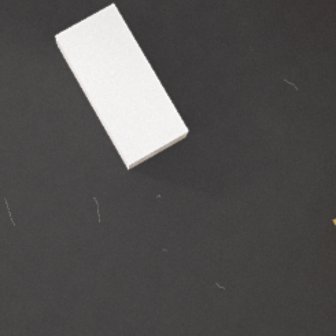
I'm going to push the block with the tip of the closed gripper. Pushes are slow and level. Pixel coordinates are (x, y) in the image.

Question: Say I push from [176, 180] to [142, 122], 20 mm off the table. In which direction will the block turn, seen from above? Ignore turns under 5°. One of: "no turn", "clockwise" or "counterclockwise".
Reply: no turn
